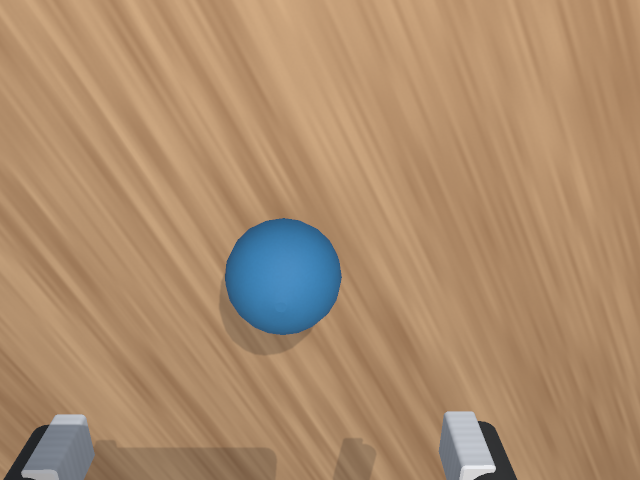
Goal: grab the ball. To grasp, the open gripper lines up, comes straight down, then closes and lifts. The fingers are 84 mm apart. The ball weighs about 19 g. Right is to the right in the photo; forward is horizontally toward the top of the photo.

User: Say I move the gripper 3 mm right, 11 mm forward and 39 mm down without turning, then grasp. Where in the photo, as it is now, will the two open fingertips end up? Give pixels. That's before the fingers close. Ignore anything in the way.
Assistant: (142, 306) and (423, 305)

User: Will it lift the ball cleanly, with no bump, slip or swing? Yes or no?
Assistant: No

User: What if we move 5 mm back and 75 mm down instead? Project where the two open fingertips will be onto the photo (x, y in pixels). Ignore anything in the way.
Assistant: (168, 293) and (394, 292)

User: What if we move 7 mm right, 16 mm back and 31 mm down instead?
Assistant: (161, 395) and (434, 393)

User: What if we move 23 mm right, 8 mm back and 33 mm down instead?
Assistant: (213, 372) and (489, 370)
